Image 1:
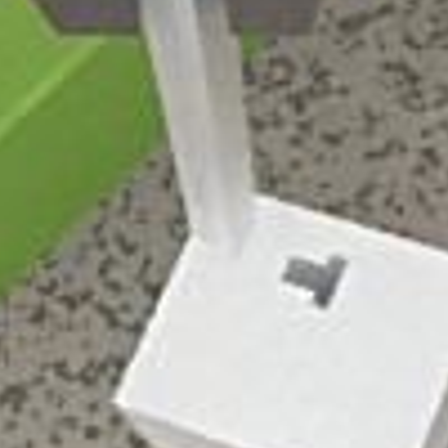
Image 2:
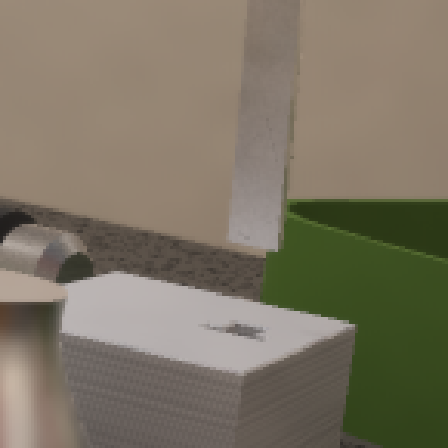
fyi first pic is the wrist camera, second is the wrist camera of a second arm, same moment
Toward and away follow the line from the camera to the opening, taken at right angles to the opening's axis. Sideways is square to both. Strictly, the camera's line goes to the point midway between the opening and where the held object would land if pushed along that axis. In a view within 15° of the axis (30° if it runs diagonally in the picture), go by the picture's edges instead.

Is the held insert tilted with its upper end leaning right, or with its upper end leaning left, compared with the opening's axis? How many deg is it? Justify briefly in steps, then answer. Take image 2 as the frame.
Tip at [262, 239]
30 mm back along its center line: [281, 26]
If it were straight, that would be at [294, 24]
The difference has a component of 12.0 px left
At about 7.32 px/mm, that's 12.0 / 7.32 = 1.6 mm
Its upper end leans asin(1.6 / 30) = 3° that way, so its tip points right
Answer: 3° left

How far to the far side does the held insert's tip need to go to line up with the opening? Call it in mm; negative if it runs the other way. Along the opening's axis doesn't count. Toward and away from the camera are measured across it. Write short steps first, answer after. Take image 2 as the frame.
Image 2: tip at [262, 239], opening at [242, 328]
Image 1: tip at [221, 236], opening at [311, 274]
Let g be the gap along the axis, d the offset away from image 2's camera, and s the offset to the right in image 2
s ≈ 1.0 mm
In image 2 it looks 12.4 mm out along the axis: 0.98 g + 0.19 d = 12.4
In image 1 it looks -10.3 mm across the axis (right is positive): -0.94 d + 0.34 s = -10.3
Solving: g = 10.5 mm, d = 11.3 mm
Answer: -11.3

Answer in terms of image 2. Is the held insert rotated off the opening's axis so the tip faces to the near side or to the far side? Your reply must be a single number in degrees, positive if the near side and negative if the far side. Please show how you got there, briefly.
If it were straight, the held insert would be seen about 81° from end-on
It's seen about 73° from end-on
Its upper end leans 81 - 73 = 8° to the near side, so its tip points to the far side
Answer: -8
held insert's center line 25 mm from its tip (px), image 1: [207, 151]
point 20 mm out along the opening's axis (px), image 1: [289, 208]
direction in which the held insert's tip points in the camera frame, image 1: [0.00, 0.21, 0.98]
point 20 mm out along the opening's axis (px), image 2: [263, 179]
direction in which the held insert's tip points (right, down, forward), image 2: [-0.08, 0.98, 0.20]
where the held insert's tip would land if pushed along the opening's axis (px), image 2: [251, 313]
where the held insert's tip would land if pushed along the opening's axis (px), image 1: [236, 269]
